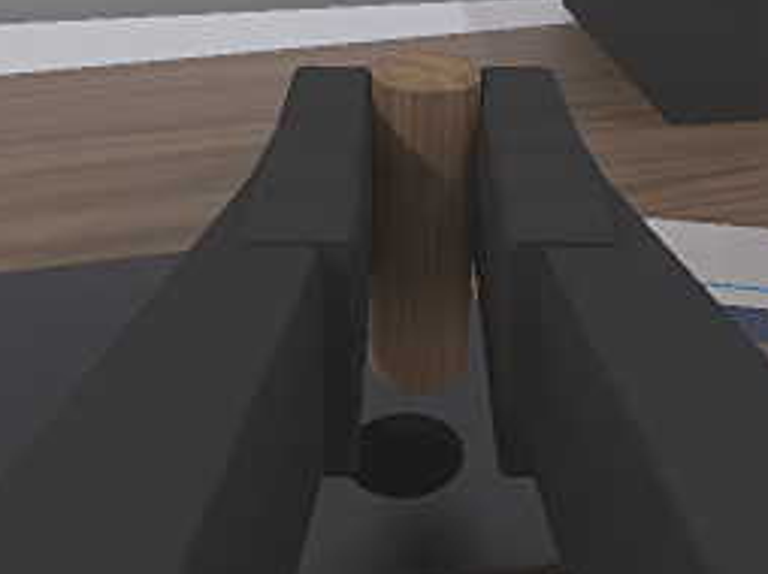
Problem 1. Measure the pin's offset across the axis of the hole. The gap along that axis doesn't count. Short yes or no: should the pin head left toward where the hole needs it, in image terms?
Yes
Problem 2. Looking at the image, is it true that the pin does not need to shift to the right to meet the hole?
Yes
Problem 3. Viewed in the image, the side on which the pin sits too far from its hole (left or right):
Right
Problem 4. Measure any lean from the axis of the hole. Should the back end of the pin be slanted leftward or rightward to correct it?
It should be slanted leftward.
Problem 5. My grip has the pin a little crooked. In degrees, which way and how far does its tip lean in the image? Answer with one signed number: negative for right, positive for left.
3.1°
